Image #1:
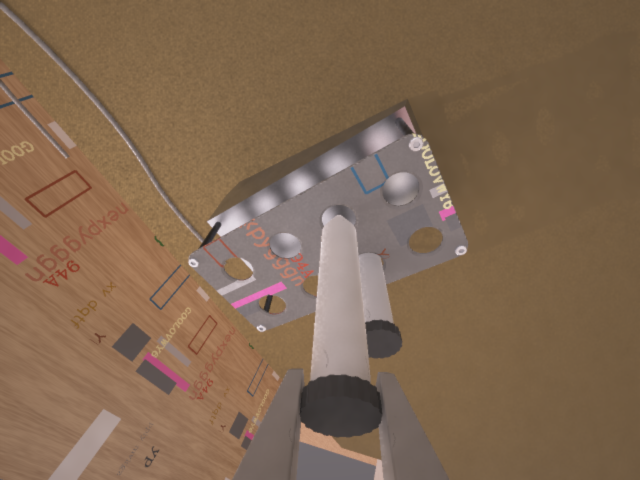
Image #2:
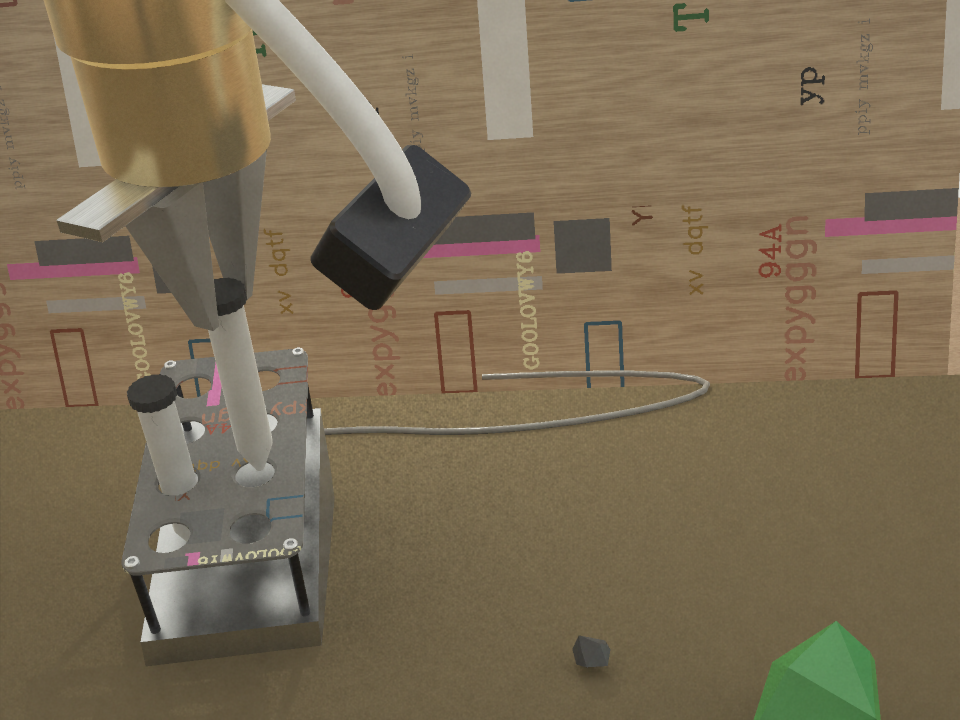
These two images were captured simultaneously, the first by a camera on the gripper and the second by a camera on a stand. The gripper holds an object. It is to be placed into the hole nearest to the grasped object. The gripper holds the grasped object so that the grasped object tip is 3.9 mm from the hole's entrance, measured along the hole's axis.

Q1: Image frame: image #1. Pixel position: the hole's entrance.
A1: (338, 221)

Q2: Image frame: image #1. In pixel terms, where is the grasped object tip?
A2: (338, 218)

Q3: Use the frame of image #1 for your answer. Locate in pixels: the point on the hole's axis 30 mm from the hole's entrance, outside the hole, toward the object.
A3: (339, 251)

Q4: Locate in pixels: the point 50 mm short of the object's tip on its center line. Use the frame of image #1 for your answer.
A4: (339, 277)

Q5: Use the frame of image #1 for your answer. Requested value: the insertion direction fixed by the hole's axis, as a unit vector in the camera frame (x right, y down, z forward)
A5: [0.05, -0.56, 0.83]

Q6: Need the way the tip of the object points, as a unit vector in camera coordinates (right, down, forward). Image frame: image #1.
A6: [0.05, -0.56, 0.83]

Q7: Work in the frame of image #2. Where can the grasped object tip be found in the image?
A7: (260, 467)

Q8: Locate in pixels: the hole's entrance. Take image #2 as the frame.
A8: (254, 471)

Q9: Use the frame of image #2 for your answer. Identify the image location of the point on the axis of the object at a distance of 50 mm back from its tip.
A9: (242, 390)

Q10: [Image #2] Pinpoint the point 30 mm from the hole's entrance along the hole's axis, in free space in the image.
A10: (243, 426)

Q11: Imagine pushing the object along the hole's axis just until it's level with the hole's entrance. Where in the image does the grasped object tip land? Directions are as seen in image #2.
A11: (261, 473)

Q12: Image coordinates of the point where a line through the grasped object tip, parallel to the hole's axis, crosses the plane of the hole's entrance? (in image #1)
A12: (338, 214)

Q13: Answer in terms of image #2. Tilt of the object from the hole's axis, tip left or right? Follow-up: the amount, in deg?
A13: 0°

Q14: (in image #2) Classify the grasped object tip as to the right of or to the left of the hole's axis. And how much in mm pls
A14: Right, 3.1 mm

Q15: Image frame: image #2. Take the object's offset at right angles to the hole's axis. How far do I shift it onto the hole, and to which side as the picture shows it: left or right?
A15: 3.1 mm to the left

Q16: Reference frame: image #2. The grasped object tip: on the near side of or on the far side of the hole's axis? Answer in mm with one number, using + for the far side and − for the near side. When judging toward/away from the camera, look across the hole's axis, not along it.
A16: -2.7

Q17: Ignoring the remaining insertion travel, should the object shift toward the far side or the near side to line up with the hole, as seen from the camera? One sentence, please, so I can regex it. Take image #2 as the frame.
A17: It should shift toward the far side.
